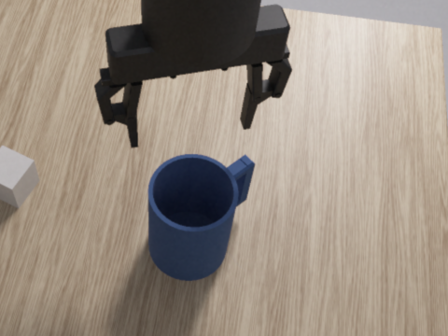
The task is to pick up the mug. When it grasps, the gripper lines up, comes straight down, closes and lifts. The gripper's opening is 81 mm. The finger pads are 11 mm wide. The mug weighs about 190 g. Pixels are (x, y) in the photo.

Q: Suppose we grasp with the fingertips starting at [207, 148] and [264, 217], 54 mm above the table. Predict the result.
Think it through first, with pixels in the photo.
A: Way in: clear.
The fingers overlap it by 26 mm from their tips.
Width at the pads: 12 mm
Once gripped, the pads press on it head-on.
Weight: about 190 g
Center of mass: [195, 218], 45 mm horizontally from the middle of where it's gripped
The pads can hold that.
Answer: It's held firmly, and lifts cleanly.
